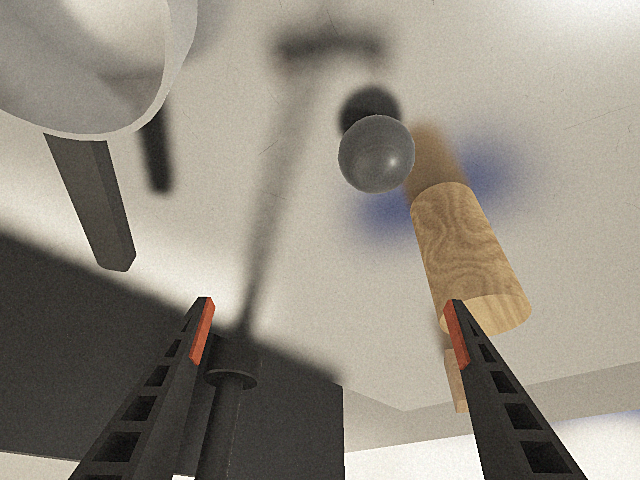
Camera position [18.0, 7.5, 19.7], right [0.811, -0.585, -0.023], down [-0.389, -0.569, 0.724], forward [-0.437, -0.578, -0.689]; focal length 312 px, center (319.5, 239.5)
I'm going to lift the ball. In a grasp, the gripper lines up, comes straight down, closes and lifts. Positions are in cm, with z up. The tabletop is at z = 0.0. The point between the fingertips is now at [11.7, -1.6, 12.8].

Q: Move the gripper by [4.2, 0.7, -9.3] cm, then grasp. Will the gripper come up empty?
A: Yes.
